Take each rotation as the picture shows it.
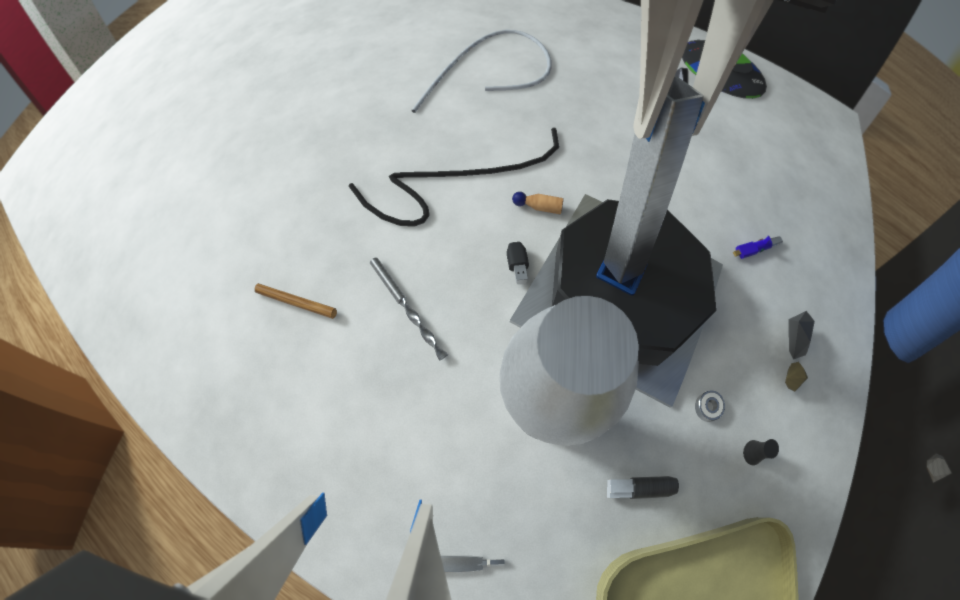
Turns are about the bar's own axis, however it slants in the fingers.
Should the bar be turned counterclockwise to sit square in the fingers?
No
